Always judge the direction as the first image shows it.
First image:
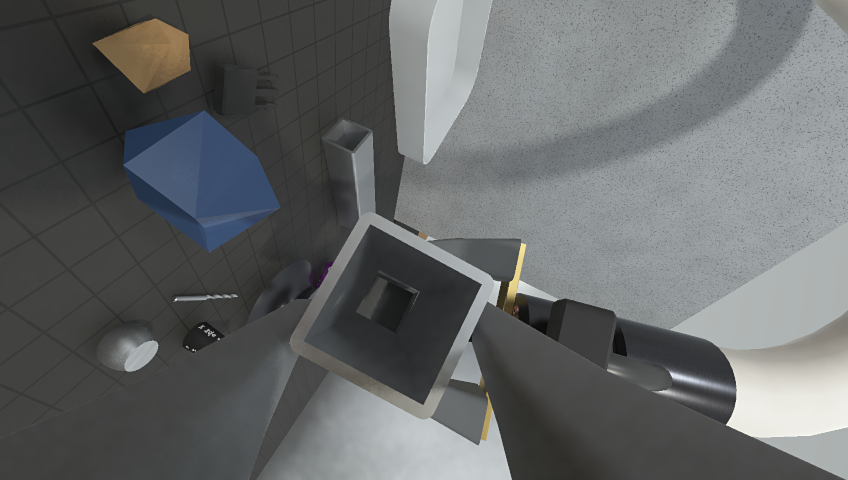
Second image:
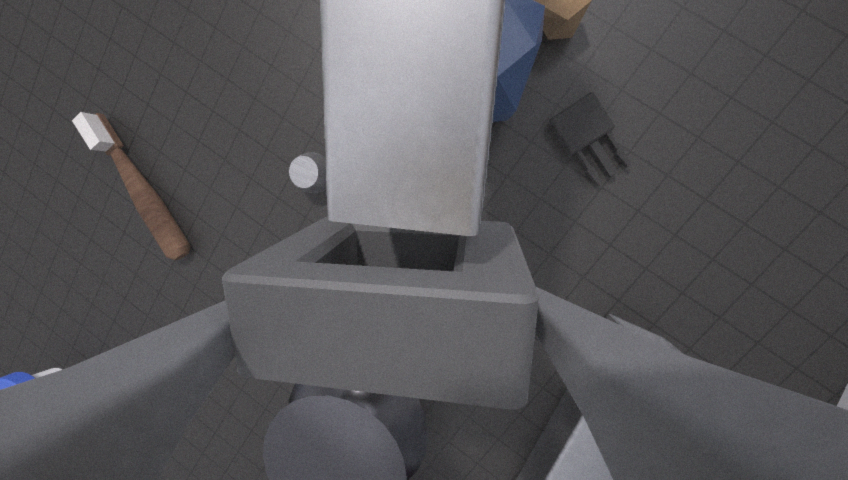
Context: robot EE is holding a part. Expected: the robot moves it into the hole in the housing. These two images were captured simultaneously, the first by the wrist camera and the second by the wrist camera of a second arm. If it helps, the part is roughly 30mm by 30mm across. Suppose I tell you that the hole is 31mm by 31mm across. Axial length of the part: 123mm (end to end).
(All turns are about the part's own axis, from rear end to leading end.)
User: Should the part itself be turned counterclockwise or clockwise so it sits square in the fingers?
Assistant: counterclockwise
